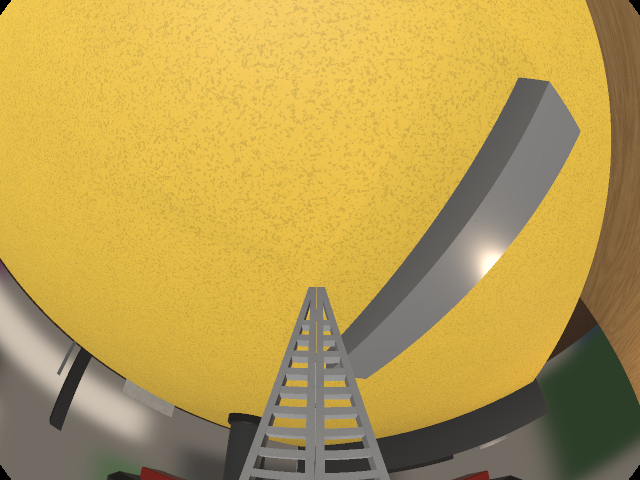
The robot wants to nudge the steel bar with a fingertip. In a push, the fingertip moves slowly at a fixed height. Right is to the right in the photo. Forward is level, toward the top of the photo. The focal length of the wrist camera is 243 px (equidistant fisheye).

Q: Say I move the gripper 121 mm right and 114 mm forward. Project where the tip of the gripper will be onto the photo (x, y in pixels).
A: [542, 120]

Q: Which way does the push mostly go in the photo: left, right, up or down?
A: right

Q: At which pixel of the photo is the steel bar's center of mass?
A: [439, 275]

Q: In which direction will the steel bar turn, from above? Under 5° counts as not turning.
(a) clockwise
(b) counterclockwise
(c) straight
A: a
